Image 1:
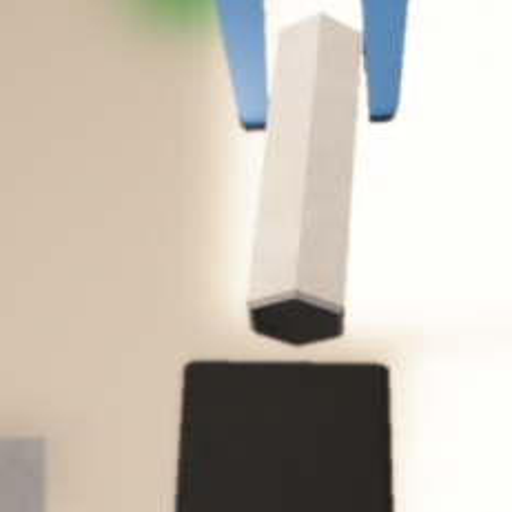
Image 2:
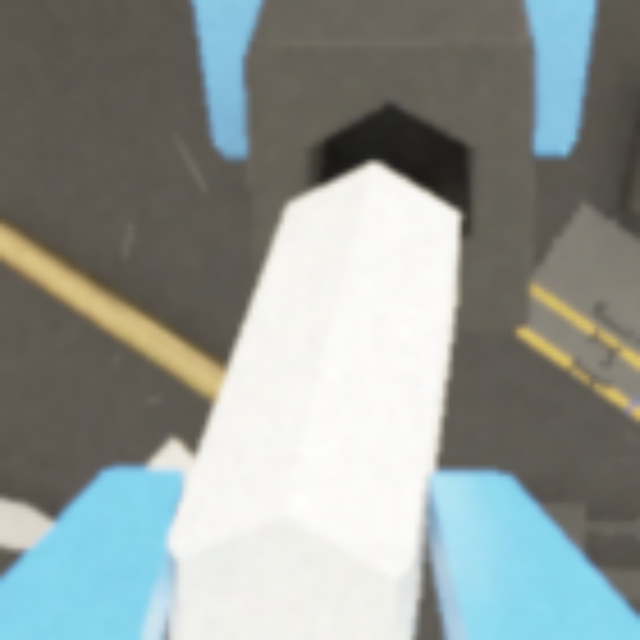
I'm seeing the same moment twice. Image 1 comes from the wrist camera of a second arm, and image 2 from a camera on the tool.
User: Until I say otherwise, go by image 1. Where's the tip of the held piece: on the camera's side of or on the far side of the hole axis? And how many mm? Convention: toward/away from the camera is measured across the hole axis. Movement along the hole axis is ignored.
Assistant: 0 mm

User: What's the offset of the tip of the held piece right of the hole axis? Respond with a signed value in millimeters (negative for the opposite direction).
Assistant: 1

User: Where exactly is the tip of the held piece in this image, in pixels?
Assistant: (295, 323)

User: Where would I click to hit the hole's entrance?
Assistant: (285, 404)

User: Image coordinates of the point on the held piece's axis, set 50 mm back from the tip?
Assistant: (316, 90)

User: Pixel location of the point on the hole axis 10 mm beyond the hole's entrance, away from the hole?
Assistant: (286, 348)

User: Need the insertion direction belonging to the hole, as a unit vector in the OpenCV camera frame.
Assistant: [-0.02, 0.94, -0.35]

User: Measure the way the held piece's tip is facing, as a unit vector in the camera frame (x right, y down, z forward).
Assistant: [-0.09, 0.93, -0.36]

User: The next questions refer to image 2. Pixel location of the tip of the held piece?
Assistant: (372, 250)

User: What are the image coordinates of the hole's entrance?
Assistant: (390, 193)

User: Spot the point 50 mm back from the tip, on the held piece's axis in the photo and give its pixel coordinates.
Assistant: (306, 532)

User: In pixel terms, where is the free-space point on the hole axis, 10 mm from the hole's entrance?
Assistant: (388, 229)

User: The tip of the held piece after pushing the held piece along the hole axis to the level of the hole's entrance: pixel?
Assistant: (376, 195)

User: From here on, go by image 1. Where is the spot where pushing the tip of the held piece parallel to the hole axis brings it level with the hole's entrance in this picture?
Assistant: (294, 405)
